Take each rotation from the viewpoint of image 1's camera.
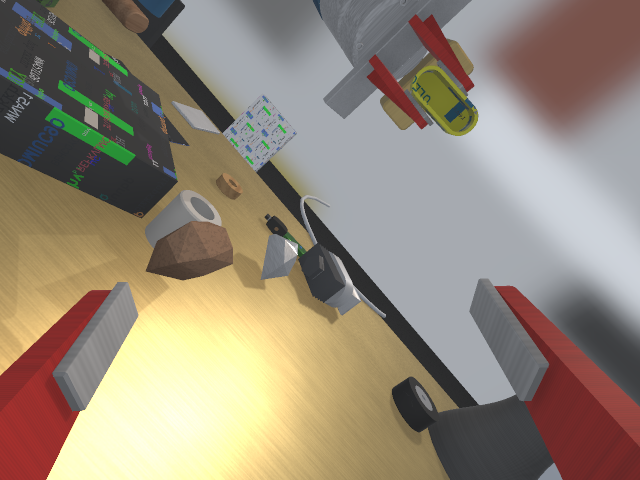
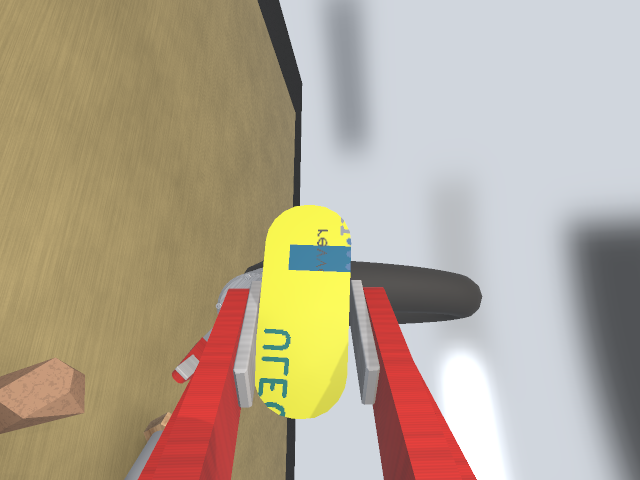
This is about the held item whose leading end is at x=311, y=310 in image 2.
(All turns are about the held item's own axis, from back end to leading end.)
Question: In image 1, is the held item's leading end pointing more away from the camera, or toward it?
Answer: toward
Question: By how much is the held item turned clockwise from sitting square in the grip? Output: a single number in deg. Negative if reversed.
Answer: -4
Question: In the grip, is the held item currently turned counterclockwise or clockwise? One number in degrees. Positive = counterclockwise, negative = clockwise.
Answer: 4
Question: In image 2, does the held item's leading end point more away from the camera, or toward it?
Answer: away
